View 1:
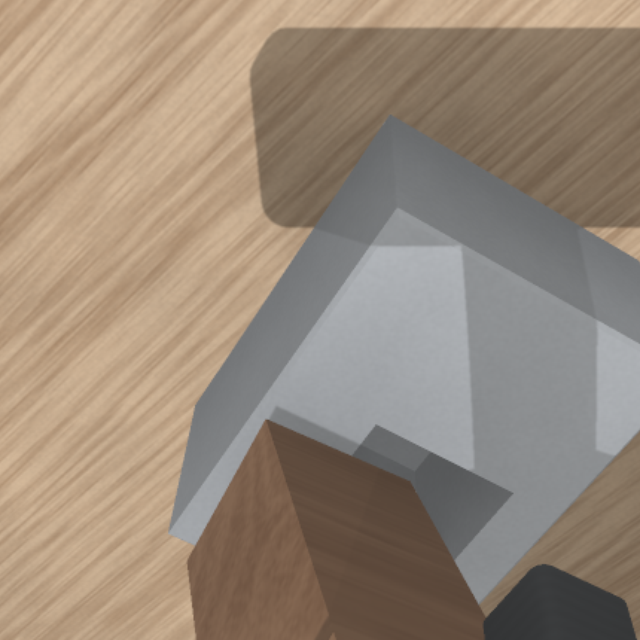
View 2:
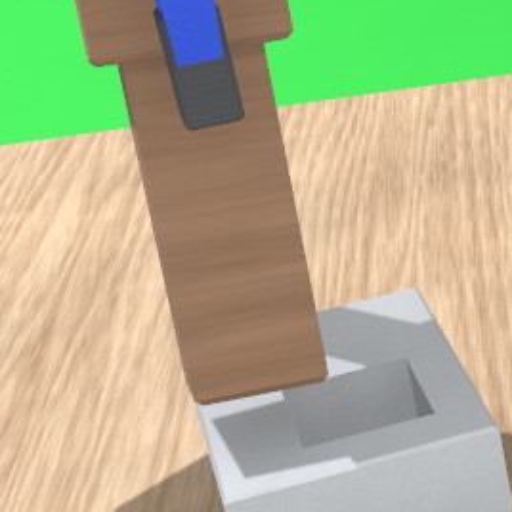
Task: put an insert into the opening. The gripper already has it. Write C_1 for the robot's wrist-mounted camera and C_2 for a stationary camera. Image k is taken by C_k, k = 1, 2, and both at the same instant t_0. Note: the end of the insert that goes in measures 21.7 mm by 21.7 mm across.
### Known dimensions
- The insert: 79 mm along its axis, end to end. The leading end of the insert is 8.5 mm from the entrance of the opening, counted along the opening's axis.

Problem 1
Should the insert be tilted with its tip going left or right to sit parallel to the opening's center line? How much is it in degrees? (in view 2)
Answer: right, 2 deg
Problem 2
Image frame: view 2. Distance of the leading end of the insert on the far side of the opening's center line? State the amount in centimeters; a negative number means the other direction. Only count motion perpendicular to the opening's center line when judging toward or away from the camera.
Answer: -0.2
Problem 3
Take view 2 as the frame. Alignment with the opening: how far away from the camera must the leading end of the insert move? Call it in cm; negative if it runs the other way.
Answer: 0.2
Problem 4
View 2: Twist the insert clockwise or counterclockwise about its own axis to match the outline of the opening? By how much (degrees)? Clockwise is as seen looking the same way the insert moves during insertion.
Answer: clockwise, 1 deg
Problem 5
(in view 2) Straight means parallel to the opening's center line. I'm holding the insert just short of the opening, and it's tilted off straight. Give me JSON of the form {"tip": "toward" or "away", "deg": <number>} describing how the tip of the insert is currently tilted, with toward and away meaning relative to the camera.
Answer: {"tip": "toward", "deg": 17}
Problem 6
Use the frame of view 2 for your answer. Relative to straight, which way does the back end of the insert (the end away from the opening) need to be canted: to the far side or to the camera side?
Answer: Camera side
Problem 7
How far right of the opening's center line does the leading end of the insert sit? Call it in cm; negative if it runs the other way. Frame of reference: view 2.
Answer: -1.5
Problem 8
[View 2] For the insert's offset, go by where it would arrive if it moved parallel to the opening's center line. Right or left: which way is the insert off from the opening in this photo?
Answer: It's off to the left.
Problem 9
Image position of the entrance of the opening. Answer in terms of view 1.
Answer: (401, 513)
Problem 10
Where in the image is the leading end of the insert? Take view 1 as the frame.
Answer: (298, 516)
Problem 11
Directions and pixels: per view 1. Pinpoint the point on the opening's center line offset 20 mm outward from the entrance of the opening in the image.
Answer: (407, 621)
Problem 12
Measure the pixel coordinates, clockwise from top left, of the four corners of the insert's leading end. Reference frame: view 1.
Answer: (268, 426), (395, 481), (326, 600), (198, 551)
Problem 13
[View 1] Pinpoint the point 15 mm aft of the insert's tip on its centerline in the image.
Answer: (318, 577)
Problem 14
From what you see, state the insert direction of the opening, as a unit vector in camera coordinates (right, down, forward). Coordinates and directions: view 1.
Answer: [0.00, -0.49, 0.87]
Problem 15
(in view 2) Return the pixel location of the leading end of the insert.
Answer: (257, 384)
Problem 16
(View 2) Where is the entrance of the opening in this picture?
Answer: (356, 401)
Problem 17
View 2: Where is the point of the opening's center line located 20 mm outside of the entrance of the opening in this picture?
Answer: (332, 297)
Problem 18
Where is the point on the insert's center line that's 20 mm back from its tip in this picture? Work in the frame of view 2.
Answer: (232, 267)
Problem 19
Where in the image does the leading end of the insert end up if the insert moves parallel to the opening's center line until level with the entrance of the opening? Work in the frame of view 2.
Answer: (268, 428)
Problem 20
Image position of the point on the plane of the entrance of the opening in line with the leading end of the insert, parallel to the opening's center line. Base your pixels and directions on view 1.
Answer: (301, 474)
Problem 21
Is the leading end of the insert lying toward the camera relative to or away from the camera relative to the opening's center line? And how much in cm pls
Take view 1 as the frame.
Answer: toward, 0.7 cm
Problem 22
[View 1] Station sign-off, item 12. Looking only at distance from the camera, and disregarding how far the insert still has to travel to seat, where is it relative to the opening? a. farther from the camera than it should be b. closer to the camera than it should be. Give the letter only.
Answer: b
